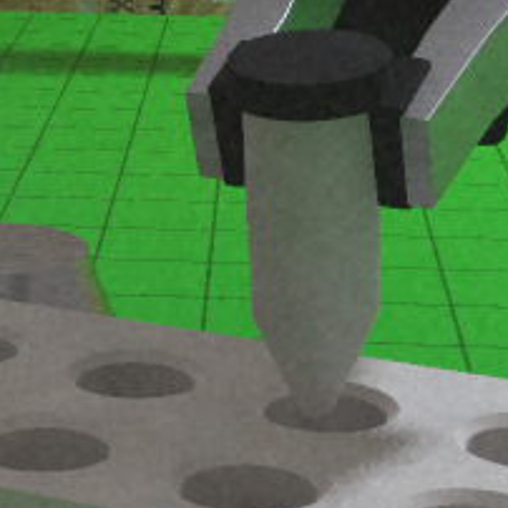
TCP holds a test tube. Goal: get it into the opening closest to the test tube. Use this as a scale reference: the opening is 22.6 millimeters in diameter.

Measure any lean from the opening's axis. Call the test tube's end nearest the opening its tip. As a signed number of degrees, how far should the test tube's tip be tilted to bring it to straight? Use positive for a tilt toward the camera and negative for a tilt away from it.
+8°
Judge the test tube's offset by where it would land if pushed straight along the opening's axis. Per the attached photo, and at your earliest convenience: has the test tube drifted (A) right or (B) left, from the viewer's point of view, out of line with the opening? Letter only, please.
B
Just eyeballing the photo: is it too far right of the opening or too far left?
It's too far left.
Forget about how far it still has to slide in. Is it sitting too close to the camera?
Yes
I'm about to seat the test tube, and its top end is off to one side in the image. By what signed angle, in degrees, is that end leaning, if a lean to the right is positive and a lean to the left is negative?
-4°
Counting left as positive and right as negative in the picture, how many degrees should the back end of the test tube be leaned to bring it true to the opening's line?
-4°
